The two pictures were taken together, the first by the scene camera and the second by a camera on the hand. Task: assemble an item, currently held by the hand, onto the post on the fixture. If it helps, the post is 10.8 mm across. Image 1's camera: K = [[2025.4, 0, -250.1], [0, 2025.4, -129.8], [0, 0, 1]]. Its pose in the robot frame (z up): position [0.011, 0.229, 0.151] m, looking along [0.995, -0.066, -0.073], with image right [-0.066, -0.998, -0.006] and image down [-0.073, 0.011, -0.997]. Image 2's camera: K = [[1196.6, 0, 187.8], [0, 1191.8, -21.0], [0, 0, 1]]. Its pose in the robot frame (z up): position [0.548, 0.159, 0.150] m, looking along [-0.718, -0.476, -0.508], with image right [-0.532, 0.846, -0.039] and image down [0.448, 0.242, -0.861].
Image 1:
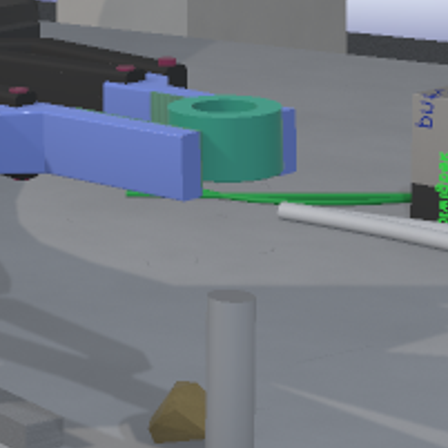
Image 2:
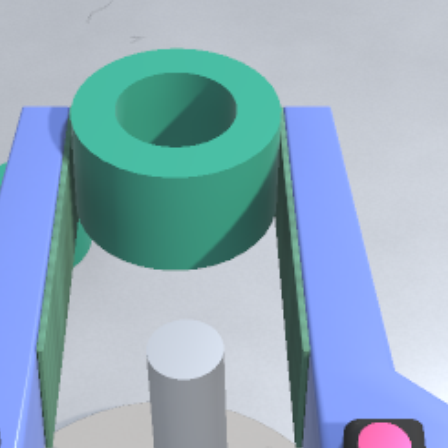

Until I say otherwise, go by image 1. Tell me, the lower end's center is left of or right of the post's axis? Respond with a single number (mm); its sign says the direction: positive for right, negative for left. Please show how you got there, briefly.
Lower end at (226, 169), post at (231, 295)
Gap along the axis ≈ 28.6 mm
Pushed straight on, it lands at (224, 294)
Its miss has a component of 6.5 px left
Scale that way ≈ 4.55 px/mm
Offset = 6.5 / 4.55 = 1.4 mm
=> -1.4
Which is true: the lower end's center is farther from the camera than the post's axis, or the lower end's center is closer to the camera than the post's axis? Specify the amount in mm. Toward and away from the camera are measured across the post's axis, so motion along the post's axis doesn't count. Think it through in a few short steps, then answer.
Image 1: lower end at (226, 169), post at (231, 295)
Image 2: lower end at (176, 199), post at (185, 348)
Let g be the gap along the axis, d the offset away from image 1's camera, and s the offset to the right in image 1
s ≈ -1.4 mm
In image 1 it looks 27.9 mm out along the axis: 0.96 g + 0.27 d = 27.9
In image 2 it looks 0.0 mm across the axis (right is positive): -0.79 d - 0.61 s = 0.0
Solving: g = 28.8 mm, d = 1.1 mm
=> 1.1 mm farther
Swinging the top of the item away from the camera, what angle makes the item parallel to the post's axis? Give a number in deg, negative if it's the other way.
1
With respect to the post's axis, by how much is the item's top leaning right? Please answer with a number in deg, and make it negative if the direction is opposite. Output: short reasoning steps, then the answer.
Lower end at (226, 169)
10 mm back along its center line: (225, 125)
If it were straight, that would be at (226, 125)
The difference has a component of 1.7 px left
At about 4.57 px/mm, that's 1.7 / 4.57 = 0.4 mm
Its top leans asin(0.4 / 10) = 2° that way, so its lower end points right
=> -2
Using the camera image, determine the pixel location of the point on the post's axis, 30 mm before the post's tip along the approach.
(232, 164)
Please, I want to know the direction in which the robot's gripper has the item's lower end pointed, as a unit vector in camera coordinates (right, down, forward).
[0.05, 1.00, 0.08]
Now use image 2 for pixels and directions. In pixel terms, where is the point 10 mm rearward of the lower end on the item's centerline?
(176, 137)
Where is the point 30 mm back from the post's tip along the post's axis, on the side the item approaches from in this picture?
(175, 182)
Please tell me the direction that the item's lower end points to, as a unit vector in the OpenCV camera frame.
[0.00, 0.85, 0.52]
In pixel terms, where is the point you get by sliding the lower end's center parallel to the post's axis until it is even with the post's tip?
(185, 358)
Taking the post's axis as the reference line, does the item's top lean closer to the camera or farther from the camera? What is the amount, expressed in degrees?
1° closer
